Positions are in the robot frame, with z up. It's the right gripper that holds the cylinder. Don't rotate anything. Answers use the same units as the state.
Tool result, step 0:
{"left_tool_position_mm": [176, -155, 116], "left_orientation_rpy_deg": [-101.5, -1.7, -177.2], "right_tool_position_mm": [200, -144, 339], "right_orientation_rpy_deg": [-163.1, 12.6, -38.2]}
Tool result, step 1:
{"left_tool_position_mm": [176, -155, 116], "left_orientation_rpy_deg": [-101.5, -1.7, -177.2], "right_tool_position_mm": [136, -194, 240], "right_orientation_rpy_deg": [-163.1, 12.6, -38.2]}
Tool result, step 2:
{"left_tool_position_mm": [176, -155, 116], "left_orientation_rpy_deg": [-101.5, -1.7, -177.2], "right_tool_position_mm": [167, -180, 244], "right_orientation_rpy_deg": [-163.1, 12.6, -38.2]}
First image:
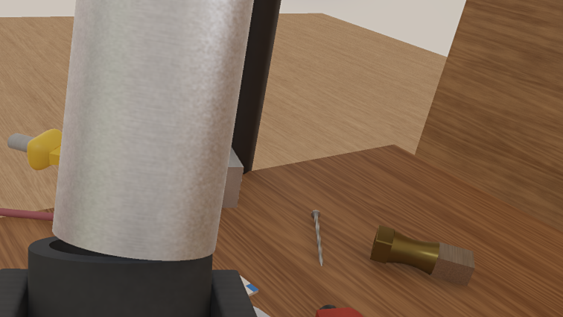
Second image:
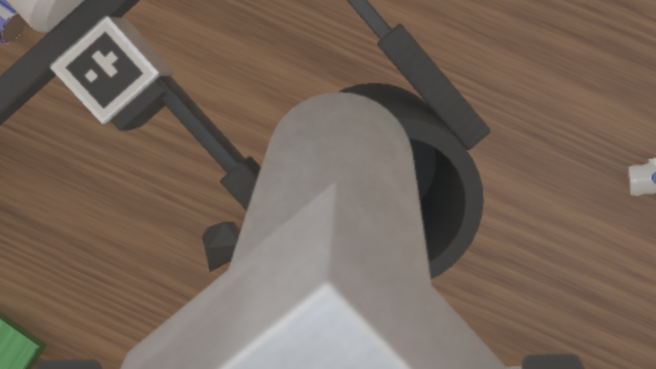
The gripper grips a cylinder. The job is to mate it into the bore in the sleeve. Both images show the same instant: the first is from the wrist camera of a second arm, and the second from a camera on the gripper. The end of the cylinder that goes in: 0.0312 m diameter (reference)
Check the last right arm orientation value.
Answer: [-163.1, 12.6, -38.2]

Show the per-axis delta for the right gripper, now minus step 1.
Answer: [31, 14, 4]
